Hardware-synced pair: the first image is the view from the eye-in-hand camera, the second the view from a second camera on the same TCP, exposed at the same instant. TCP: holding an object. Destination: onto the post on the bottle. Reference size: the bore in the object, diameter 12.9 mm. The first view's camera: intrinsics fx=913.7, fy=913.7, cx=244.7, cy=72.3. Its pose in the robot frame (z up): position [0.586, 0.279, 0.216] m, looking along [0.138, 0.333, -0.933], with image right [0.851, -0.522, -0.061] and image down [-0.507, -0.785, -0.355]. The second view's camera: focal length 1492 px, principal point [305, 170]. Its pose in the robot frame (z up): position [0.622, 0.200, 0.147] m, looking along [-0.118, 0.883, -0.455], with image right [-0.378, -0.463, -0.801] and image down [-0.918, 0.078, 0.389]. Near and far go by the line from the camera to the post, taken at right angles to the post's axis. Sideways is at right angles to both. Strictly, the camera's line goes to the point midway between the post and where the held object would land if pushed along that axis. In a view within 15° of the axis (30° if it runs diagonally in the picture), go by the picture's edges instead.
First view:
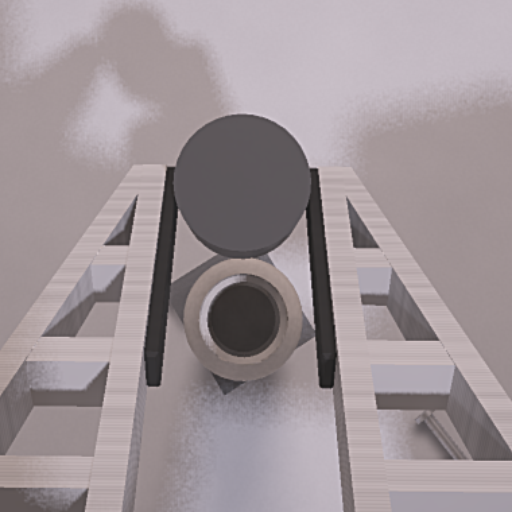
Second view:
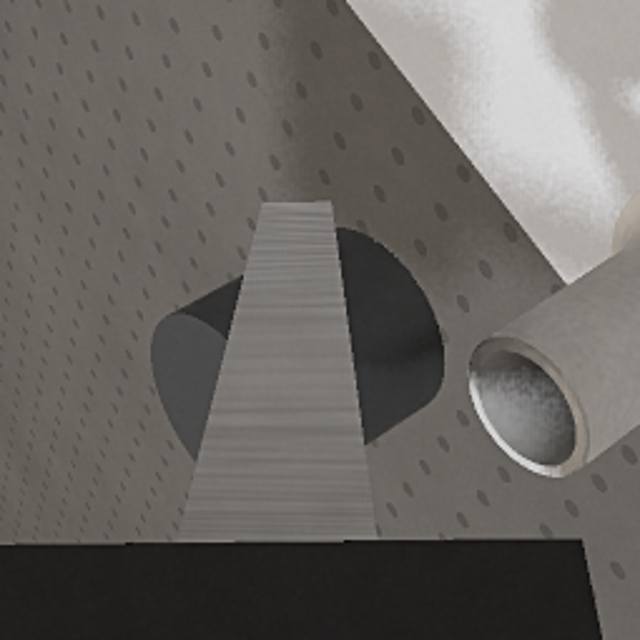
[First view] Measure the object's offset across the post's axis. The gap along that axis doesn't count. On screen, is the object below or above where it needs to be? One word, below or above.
above

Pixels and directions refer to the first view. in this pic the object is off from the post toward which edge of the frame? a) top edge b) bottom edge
a

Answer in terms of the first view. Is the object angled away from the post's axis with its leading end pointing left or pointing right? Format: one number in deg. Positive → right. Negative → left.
0

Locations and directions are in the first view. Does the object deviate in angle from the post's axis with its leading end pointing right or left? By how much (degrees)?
0°
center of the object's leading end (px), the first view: [242, 198]
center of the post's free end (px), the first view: [243, 319]
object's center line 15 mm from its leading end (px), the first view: [242, 183]
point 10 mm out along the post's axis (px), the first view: [243, 319]
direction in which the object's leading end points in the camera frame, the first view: [0.00, 0.25, 0.97]
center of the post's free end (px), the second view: [525, 408]
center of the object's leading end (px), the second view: [373, 318]
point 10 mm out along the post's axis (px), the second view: [435, 471]
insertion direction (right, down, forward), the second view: [0.74, -0.38, 0.56]
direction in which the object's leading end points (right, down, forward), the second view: [0.74, -0.38, 0.56]
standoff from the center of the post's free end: 0.2 mm
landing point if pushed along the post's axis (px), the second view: [374, 317]
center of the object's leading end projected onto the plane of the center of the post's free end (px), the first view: [242, 198]
